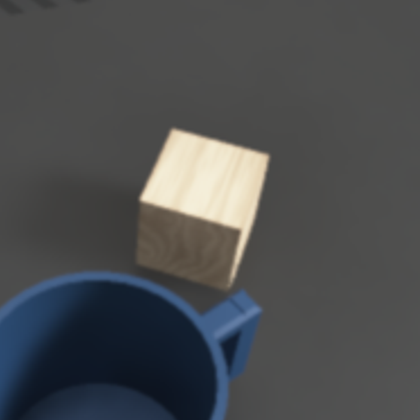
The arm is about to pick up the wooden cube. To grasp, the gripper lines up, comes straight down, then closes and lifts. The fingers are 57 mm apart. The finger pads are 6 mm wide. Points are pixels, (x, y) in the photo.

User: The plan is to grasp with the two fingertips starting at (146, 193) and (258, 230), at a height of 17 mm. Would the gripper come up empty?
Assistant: No.
